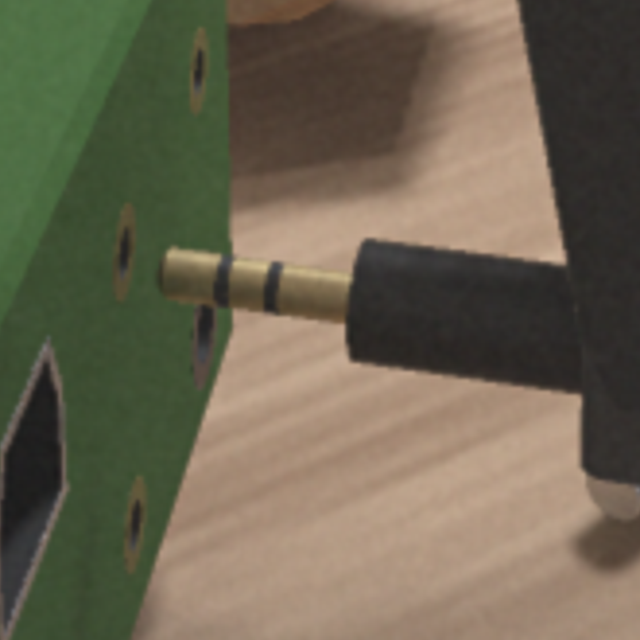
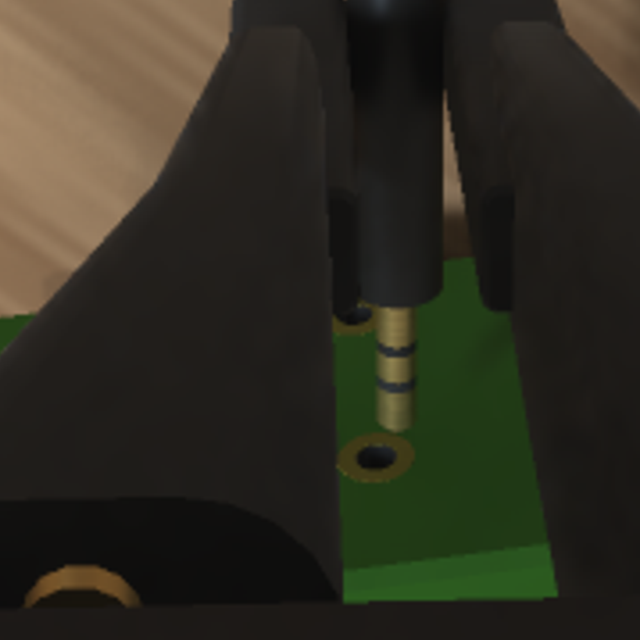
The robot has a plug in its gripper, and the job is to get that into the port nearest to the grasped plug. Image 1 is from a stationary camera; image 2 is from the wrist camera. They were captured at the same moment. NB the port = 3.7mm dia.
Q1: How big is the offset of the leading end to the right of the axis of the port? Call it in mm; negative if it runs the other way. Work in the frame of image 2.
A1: +2

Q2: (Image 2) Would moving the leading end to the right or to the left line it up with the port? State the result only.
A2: left
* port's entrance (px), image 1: (124, 252)
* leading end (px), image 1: (162, 272)
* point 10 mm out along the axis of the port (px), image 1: (265, 265)
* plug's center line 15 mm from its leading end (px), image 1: (374, 302)
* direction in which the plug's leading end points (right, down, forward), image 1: [-0.96, -0.08, 0.28]
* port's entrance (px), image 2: (376, 457)
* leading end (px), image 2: (397, 423)
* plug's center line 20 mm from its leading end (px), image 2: (395, 220)
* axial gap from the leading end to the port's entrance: 3 mm
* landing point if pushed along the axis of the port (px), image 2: (400, 454)
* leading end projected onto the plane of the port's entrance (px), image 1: (117, 268)
